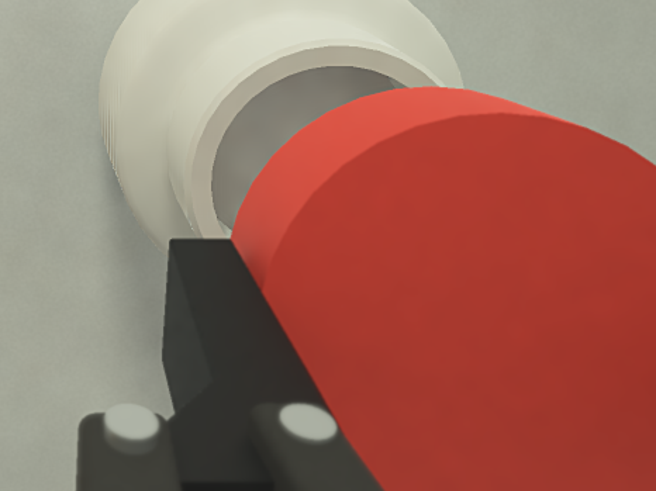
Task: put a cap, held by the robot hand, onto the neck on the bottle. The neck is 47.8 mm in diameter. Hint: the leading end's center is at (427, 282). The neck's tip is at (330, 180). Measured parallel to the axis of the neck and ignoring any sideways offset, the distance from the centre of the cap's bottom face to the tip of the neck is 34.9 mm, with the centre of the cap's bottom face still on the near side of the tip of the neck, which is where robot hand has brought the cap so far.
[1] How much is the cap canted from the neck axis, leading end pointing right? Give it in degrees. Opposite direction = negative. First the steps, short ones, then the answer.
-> Leading end at (427, 282)
10 mm back along its center line: (460, 311)
If it were straight, that would be at (466, 323)
The difference has a component of 6.4 px left
At about 8.44 px/mm, that's 6.4 / 8.44 = 0.8 mm
Its rear end leans asin(0.8 / 10) = 5° that way, so its leading end points right
So: +5

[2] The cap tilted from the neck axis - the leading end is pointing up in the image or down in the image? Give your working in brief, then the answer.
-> Leading end at (427, 282)
10 mm back along its center line: (460, 311)
If it were straight, that would be at (466, 323)
The difference has a component of 10.6 px up in the image
At about 7.69 px/mm, that's 10.6 / 7.69 = 1.4 mm
Its rear end leans asin(1.4 / 10) = 8° that way, so its leading end points down in the image
So: down
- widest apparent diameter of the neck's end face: 283 px
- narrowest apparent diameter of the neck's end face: 257 px
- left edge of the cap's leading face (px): (225, 274)
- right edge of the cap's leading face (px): (638, 290)
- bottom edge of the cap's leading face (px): (419, 474)
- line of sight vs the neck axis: 29°
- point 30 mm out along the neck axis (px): (411, 264)
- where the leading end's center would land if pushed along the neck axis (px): (330, 180)
